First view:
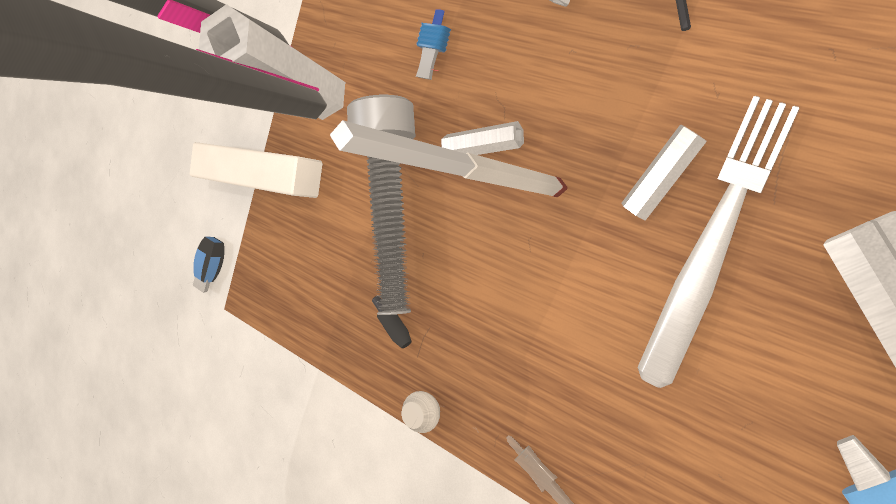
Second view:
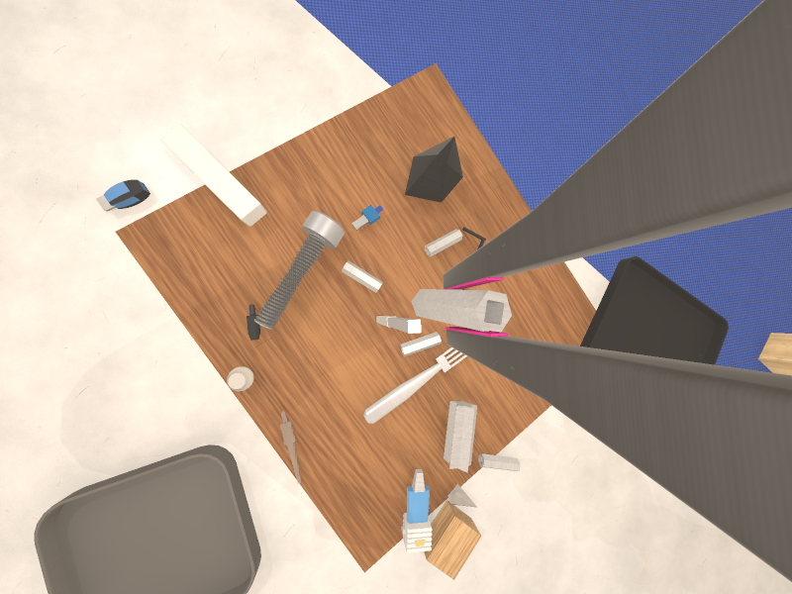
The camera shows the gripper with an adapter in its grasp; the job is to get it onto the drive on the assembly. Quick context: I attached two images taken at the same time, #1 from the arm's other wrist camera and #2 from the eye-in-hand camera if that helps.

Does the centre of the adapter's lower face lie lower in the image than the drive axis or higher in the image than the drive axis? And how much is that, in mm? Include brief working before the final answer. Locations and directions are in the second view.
Leading end at (424, 303), drive at (414, 326)
Gap along the axis ≈ 3.8 mm
Pushed straight on, it lands at (422, 303)
Its miss has a component of 22.5 px toward the top of the picture
Scale that way ≈ 2.12 px/mm
Offset = 22.5 / 2.12 = 10.6 mm
Answer: 10.6 mm higher
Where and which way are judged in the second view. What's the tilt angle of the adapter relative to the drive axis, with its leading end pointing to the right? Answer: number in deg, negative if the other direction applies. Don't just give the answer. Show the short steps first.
Leading end at (424, 303)
30 mm back along its center line: (465, 308)
If it were straight, that would be at (448, 300)
The difference has a component of 17.7 px to the right
At about 2.72 px/mm, that's 17.7 / 2.72 = 6.5 mm
Its back end leans asin(6.5 / 30) = 13° that way, so its leading end points to the left
Answer: -13
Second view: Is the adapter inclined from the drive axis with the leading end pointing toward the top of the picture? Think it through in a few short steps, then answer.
Leading end at (424, 303)
30 mm back along its center line: (465, 308)
If it were straight, that would be at (448, 300)
The difference has a component of 8.3 px toward the bottom of the picture
At about 2.86 px/mm, that's 8.3 / 2.86 = 2.9 mm
Its back end leans asin(2.9 / 30) = 6° that way, so its leading end points toward the top of the picture
Answer: yes
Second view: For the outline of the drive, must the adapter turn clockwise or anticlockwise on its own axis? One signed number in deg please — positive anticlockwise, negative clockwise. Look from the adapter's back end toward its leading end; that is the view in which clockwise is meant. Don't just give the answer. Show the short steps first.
Across its leading end, its midline runs from (422, 316) to (427, 290)
Matched to the drive, that would run from (425, 316) to (424, 290)
So it's rolled about 11° clockwise
Answer: 11
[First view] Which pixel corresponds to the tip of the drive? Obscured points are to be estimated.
(341, 135)
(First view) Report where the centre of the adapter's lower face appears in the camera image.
(325, 95)
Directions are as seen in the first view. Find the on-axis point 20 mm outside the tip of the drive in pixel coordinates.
(289, 123)
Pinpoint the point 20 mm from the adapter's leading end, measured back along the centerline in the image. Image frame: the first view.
(285, 72)
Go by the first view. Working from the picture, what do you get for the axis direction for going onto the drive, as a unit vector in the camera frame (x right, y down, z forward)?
[0.52, 0.00, 0.85]
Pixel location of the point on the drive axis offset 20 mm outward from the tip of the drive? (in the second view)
(426, 328)
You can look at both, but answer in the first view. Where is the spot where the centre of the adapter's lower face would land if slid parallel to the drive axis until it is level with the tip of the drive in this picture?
(334, 98)
